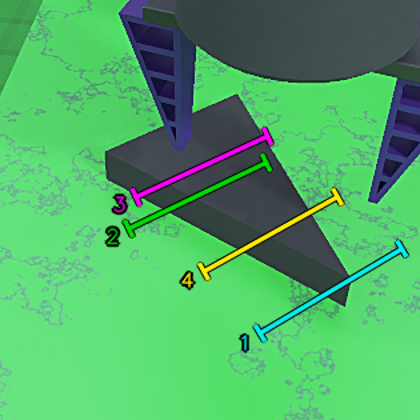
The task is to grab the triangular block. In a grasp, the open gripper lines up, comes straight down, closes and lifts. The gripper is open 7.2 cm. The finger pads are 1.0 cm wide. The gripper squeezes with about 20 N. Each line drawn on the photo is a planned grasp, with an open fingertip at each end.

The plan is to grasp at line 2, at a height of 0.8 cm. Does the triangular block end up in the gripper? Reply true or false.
false
